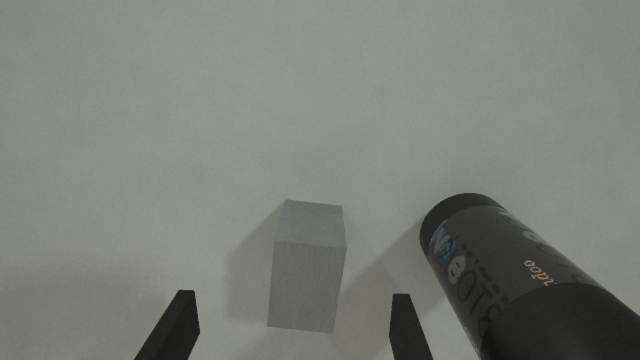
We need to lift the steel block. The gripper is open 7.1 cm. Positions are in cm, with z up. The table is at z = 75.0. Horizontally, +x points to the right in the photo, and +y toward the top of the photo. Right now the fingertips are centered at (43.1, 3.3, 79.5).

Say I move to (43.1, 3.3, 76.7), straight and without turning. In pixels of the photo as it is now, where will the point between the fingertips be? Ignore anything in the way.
(299, 269)

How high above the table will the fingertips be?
1.7 cm

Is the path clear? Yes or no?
Yes

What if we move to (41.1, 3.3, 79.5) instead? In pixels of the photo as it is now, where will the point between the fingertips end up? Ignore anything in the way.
(239, 313)
